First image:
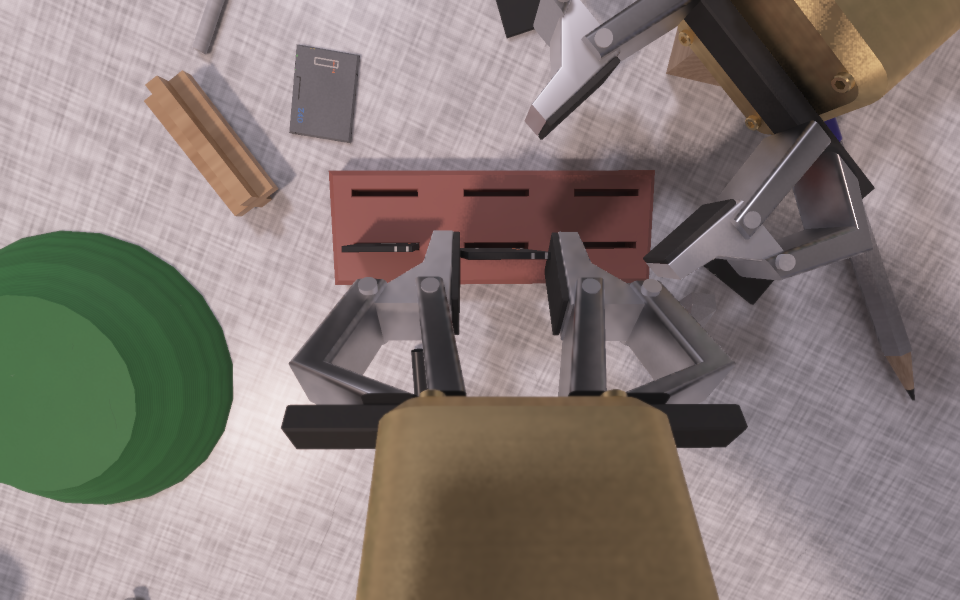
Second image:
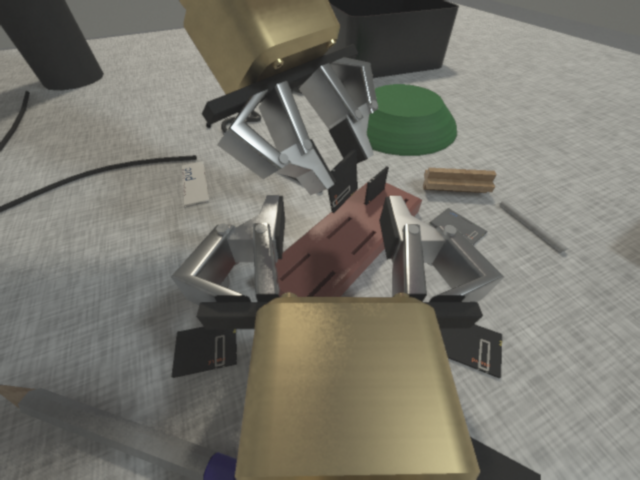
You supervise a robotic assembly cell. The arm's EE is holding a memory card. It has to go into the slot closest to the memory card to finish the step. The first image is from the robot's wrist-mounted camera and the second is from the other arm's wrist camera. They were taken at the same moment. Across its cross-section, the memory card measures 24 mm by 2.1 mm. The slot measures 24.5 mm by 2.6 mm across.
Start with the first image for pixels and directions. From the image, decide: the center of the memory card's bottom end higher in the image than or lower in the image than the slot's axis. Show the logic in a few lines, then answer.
Leading end at x=483, y=251, slot at x=496, y=246
Gap along the axis ≈ 19.3 mm
Pushed straight in, it lands at x=482, y=248
Its miss has a component of 2.3 px down in the image
Scale that way ≈ 2.63 px/mm
Offset = 2.3 / 2.63 = 0.9 mm
Answer: lower

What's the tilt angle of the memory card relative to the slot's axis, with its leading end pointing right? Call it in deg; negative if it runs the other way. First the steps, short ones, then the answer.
Leading end at x=483, y=251
30 mm back along its center line: x=509, y=255
If it were straight, that would be at x=487, y=256
The difference has a component of 22.2 px right
At about 3.58 px/mm, that's 22.2 / 3.58 = 6.2 mm
Its tail end leans asin(6.2 / 30) = 12° that way, so its leading end points left
Answer: -12

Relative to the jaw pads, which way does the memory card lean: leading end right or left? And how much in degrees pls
12 degrees left

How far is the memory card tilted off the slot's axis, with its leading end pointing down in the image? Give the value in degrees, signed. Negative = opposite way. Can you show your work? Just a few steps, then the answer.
Leading end at x=483, y=251
30 mm back along its center line: x=509, y=255
If it were straight, that would be at x=487, y=256
The difference has a component of 1.0 px up in the image
At about 3.6 px/mm, that's 1.0 / 3.6 = 0.3 mm
Its tail end leans asin(0.3 / 30) = 1° that way, so its leading end points down in the image
Answer: 1
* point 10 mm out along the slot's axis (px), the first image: x=498, y=247
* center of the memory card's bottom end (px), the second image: x=345, y=200
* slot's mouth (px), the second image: x=339, y=227
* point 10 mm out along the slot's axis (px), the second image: x=339, y=216
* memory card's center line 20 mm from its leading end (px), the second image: x=342, y=178
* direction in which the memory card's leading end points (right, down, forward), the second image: [0.14, 0.51, 0.85]
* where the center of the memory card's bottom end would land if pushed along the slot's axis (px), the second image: x=343, y=222

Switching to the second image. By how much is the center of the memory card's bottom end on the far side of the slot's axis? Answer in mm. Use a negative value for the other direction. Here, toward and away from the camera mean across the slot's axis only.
5.0

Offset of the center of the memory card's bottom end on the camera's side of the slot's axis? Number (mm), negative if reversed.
-5.0

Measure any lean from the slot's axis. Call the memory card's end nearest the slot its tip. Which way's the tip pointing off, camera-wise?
Away from the camera.

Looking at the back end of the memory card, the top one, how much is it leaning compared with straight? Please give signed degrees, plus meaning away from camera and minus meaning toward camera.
-10°
